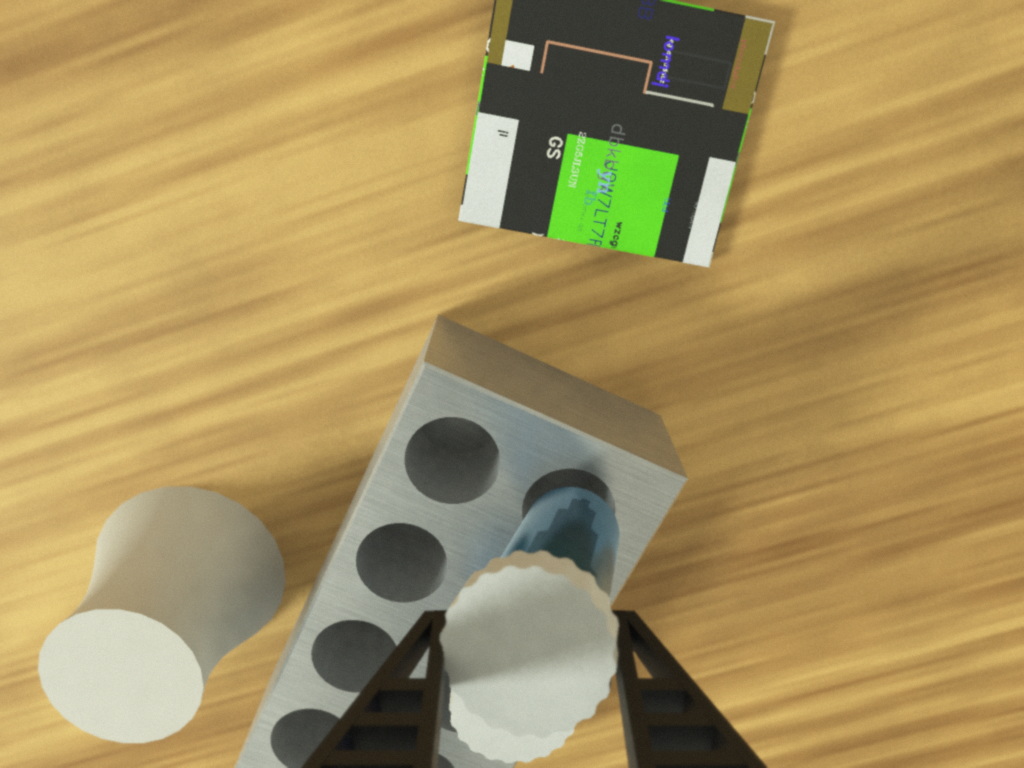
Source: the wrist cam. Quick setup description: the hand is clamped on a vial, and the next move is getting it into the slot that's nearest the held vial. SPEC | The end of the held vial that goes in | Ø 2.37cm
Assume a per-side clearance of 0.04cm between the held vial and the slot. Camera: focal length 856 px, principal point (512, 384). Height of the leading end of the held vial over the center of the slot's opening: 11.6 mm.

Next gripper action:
Swing the vial's rear end 8° to the right and 15° away from the viewer, pivoting on its leading end. Then push it straight in.
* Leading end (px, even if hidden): (571, 533)
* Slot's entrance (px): (568, 511)
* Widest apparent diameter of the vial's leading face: 87 px
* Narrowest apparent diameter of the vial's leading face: 82 px
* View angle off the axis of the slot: 28°
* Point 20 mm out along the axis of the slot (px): (573, 551)
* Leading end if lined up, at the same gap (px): (571, 533)
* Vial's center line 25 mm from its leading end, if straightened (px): (579, 590)
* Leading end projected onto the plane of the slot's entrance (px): (568, 510)
